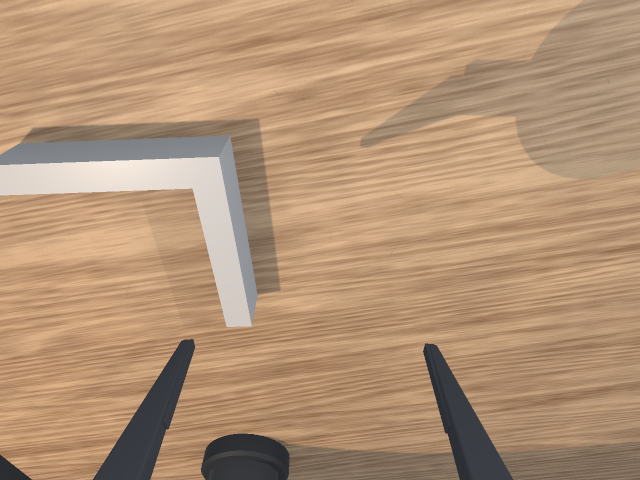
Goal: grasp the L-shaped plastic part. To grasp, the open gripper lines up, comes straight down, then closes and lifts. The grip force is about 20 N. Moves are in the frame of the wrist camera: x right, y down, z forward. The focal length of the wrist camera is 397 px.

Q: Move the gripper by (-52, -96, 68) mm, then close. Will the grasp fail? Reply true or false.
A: true

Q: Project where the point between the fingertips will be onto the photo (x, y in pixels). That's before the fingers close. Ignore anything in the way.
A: (219, 138)

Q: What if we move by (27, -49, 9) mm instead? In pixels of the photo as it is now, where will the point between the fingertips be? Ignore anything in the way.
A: (378, 216)

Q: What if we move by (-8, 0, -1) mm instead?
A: (289, 345)

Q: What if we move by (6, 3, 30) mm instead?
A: (325, 334)

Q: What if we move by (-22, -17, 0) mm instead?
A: (250, 300)

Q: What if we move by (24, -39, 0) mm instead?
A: (373, 242)

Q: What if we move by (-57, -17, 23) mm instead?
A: (180, 291)

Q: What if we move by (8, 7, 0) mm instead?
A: (330, 362)

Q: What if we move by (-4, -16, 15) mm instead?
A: (300, 296)
